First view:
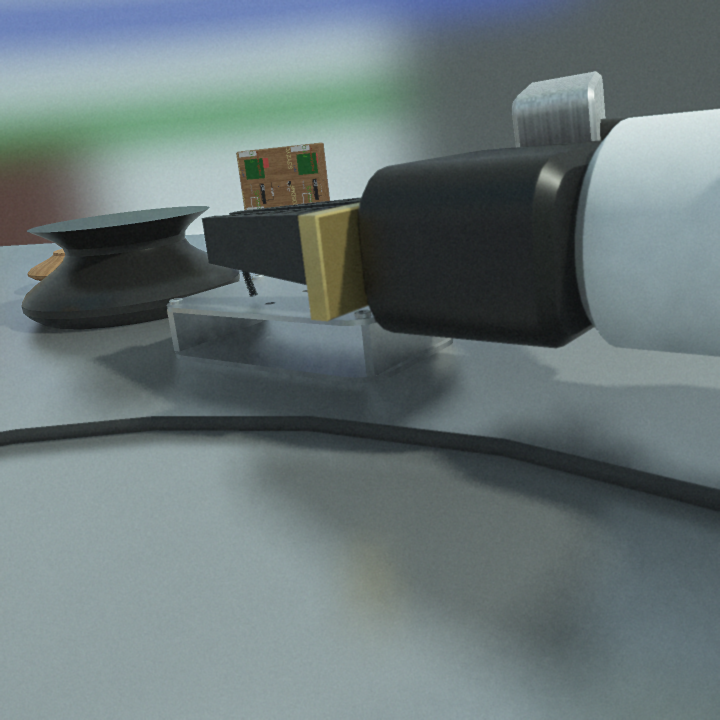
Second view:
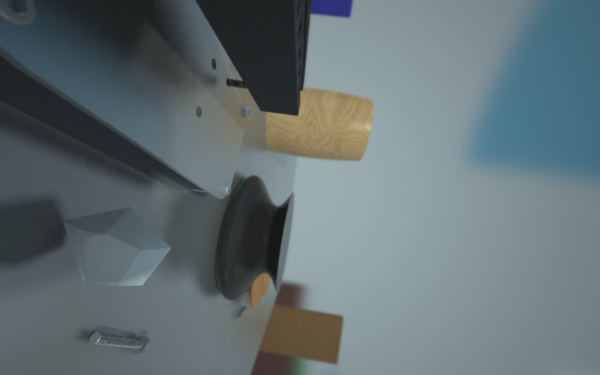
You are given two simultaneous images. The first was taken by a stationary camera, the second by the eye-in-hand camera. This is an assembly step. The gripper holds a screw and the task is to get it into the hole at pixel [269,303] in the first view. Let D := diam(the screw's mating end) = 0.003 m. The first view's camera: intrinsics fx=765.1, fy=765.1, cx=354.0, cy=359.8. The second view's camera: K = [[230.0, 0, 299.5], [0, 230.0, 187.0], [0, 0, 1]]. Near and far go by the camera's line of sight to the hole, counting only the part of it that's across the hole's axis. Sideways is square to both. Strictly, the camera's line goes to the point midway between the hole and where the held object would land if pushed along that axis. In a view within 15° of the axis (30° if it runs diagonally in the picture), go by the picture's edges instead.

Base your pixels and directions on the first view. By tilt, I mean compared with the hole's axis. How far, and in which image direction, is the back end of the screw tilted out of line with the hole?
11° to the left

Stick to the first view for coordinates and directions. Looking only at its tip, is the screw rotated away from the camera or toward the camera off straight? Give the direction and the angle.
Toward the camera, 3°

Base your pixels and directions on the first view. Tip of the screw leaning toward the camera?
Yes

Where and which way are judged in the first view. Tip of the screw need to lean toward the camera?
No

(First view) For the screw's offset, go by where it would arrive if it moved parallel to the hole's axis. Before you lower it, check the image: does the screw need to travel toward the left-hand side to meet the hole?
No

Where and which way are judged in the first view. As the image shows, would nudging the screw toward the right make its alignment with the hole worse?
No

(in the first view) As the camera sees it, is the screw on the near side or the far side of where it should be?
the far side

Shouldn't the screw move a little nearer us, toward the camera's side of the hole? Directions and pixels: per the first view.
Yes

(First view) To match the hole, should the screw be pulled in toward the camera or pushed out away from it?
Pulled in
